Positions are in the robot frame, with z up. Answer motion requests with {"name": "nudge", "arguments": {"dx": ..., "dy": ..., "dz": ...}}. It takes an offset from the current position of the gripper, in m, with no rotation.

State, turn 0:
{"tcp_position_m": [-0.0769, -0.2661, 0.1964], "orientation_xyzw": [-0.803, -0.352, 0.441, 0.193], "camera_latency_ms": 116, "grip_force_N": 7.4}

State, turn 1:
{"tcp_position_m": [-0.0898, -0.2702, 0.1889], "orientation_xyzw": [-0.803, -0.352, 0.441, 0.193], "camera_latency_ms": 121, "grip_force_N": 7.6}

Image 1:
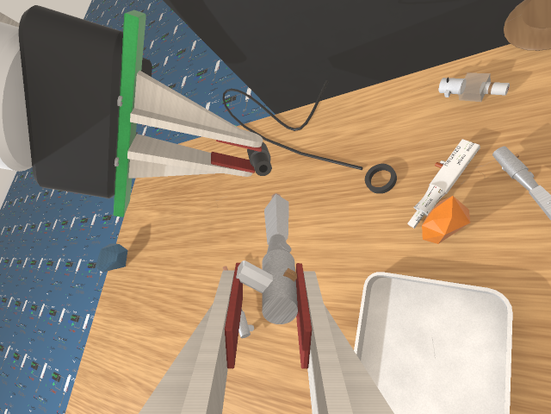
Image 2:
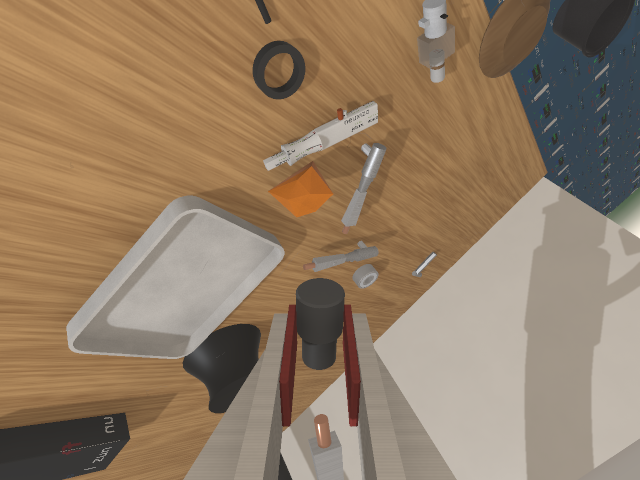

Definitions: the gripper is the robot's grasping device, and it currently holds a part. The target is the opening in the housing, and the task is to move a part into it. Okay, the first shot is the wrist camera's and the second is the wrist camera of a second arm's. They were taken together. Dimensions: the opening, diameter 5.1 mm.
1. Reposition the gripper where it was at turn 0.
{"name": "nudge", "arguments": {"dx": 0.0129, "dy": 0.0041, "dz": 0.0075}}
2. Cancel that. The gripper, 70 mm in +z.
{"name": "nudge", "arguments": {"dx": 0.0000, "dy": 0.0000, "dz": 0.0700}}
